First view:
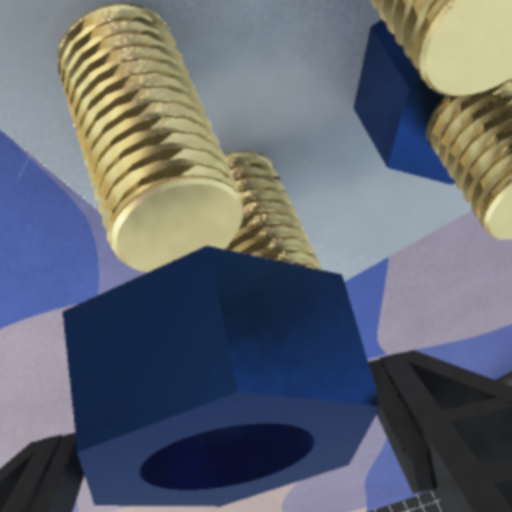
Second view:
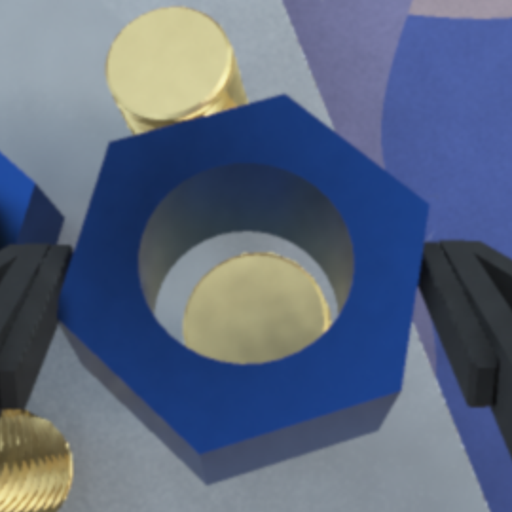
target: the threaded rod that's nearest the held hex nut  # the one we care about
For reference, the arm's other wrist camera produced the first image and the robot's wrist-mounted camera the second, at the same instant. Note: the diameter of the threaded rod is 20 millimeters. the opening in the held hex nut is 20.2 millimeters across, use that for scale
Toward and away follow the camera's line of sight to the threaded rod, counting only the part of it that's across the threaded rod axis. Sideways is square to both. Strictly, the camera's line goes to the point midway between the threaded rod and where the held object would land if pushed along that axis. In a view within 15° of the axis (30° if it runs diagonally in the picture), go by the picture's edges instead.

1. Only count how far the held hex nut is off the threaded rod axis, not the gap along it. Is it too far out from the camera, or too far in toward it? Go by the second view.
Too far in toward the camera, 4.8 mm.

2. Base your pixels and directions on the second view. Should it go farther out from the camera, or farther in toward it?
Farther out from the camera, 4.8 mm.

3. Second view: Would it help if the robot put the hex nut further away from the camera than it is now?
Yes

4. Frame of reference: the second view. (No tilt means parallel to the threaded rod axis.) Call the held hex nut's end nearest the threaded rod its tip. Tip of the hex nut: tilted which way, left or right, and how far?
8° to the left

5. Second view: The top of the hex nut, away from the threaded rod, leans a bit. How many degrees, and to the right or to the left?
8° to the right

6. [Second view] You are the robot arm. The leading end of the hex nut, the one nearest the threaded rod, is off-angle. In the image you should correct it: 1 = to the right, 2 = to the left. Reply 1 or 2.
1
